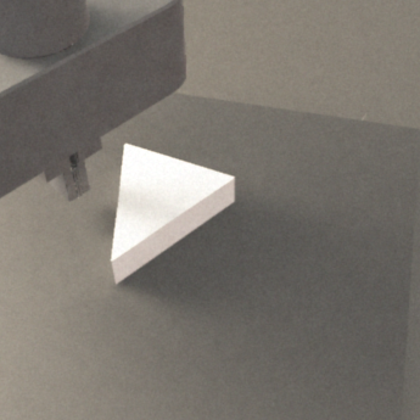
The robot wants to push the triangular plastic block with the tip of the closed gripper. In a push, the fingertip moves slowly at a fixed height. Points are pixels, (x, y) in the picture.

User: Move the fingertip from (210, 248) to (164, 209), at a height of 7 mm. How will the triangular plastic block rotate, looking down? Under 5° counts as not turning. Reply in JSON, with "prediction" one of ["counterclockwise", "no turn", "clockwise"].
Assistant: {"prediction": "no turn"}
